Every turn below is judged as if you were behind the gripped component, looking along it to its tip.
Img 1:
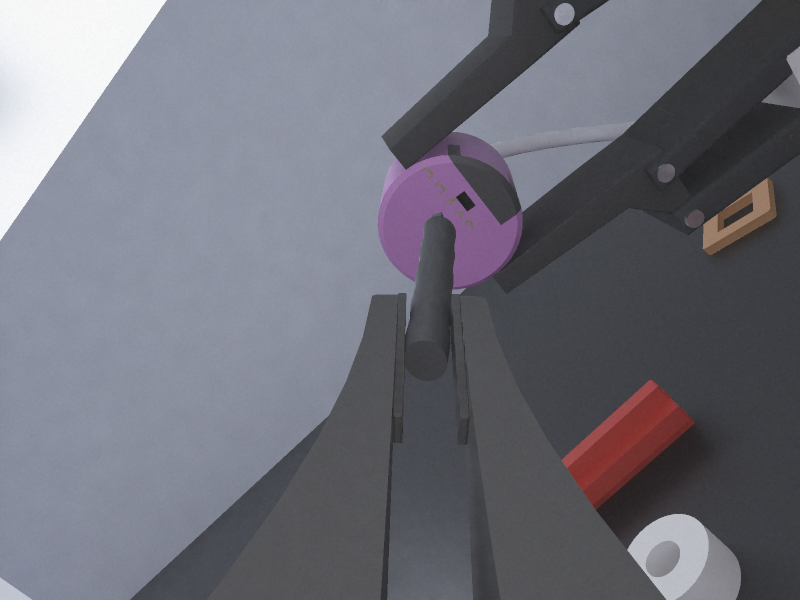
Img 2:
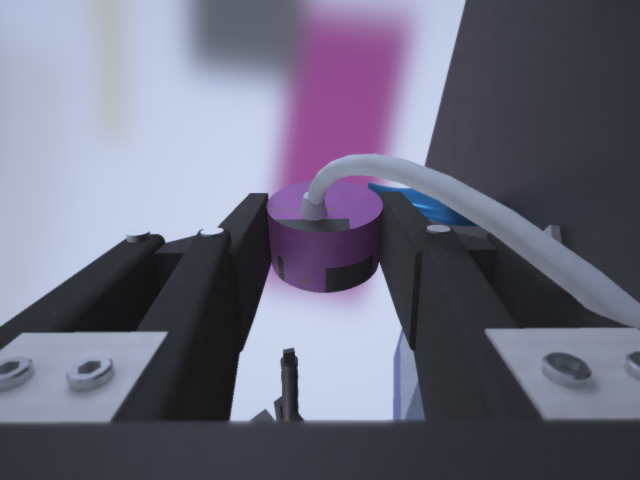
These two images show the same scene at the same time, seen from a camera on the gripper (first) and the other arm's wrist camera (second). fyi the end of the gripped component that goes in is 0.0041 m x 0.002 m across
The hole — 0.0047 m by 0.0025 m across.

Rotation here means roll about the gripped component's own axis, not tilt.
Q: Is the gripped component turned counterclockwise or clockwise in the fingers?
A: counterclockwise
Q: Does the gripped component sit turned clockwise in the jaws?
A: no
